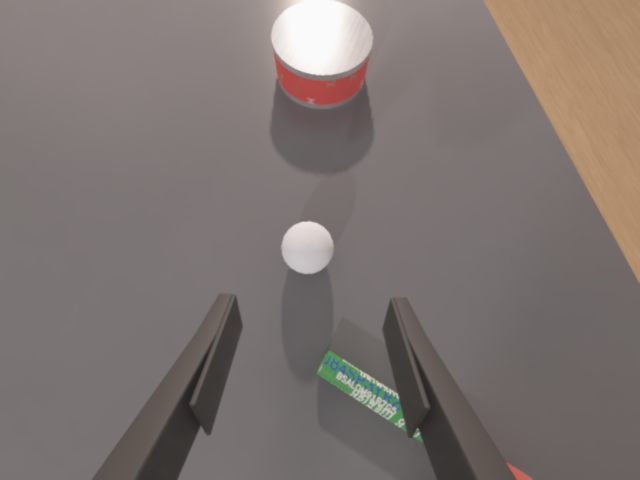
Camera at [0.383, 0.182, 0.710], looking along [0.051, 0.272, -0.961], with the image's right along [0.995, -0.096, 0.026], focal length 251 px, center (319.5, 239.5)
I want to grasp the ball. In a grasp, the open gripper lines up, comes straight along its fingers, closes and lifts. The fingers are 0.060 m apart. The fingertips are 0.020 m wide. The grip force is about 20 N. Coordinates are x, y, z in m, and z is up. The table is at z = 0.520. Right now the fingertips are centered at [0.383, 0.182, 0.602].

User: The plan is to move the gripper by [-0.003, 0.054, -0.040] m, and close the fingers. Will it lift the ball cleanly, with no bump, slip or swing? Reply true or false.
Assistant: false

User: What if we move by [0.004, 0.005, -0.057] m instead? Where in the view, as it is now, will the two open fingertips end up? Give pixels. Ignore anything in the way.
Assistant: [271, 302] and [365, 304]

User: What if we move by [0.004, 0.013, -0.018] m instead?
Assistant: [257, 283] and [378, 286]
